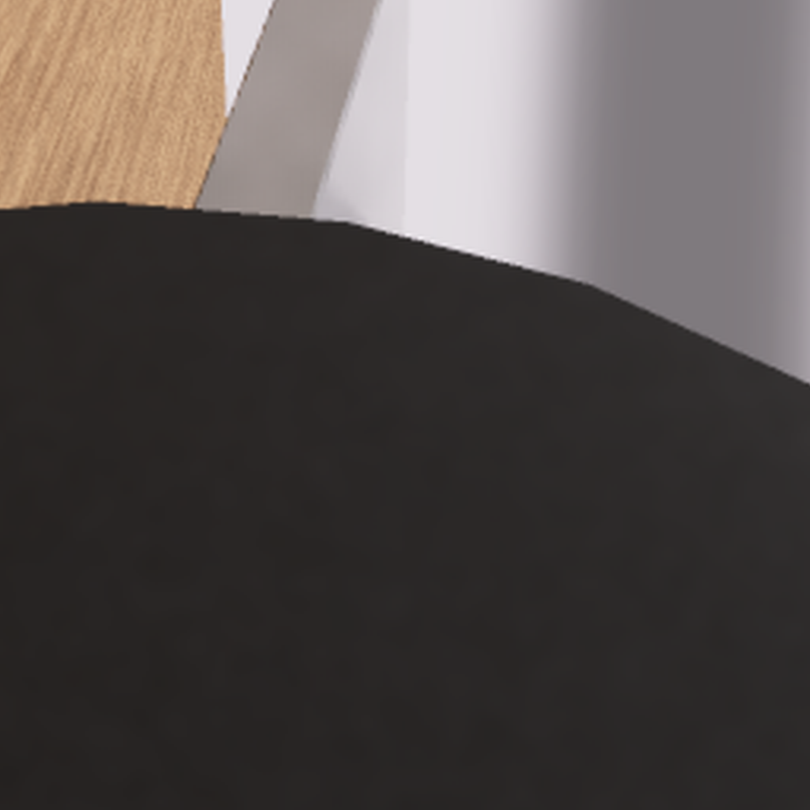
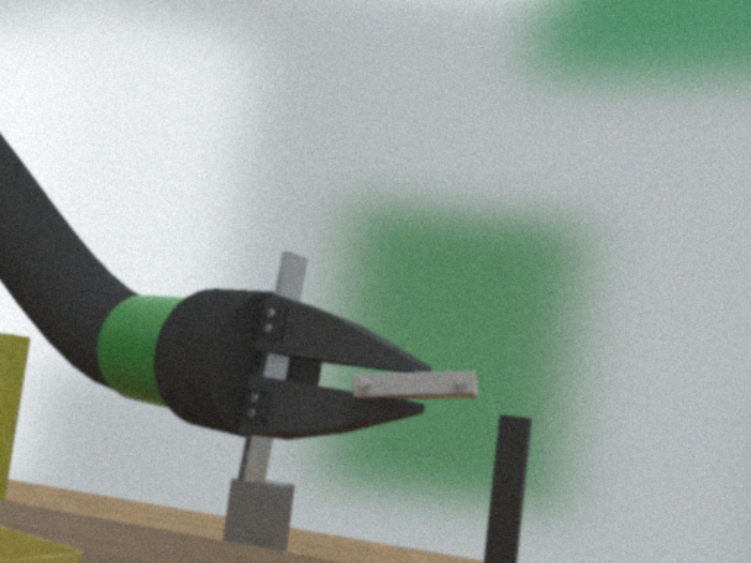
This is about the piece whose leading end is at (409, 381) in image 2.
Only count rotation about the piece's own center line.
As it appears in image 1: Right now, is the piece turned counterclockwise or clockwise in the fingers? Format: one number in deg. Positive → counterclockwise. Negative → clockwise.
-11
